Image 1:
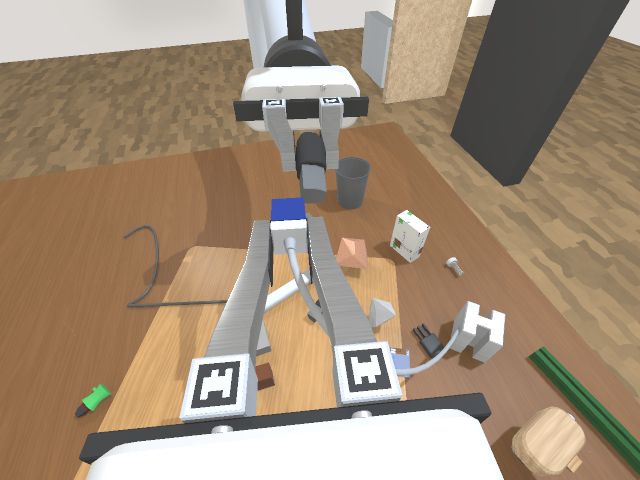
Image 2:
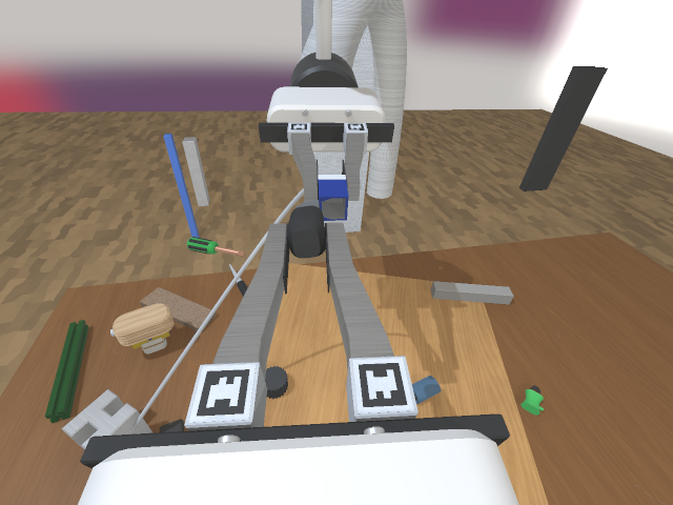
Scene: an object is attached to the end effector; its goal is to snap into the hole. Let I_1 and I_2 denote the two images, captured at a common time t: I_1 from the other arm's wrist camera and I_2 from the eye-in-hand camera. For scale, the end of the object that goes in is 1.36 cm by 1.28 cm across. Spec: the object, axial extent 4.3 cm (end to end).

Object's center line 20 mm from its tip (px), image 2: (307, 226)
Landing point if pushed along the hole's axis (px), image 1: (314, 205)
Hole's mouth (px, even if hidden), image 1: (289, 211)
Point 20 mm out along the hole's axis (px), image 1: (288, 190)

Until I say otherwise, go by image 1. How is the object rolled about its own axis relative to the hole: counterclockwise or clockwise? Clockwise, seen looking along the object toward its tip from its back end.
Counterclockwise
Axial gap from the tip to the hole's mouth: 0.79 cm

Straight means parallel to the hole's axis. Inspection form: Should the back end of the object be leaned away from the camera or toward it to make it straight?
The back end should be leaned 19° away from the camera.
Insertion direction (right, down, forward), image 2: [-0.06, -0.69, 0.72]
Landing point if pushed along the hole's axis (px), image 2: (308, 205)
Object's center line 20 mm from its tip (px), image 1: (311, 168)

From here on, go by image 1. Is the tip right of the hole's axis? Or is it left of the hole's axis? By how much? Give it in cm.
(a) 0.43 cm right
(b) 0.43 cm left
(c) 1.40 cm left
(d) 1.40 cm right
d
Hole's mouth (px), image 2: (333, 209)
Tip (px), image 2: (308, 213)
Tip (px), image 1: (313, 196)
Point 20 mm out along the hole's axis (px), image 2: (335, 231)

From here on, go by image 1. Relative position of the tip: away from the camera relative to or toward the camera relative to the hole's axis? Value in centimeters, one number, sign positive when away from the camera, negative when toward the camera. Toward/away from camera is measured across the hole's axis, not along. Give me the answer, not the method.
-0.25

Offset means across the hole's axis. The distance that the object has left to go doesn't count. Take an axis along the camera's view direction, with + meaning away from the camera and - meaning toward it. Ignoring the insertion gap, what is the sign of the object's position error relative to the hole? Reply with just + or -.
-

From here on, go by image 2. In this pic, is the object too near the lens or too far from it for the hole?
Too near

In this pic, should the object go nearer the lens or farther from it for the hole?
Farther
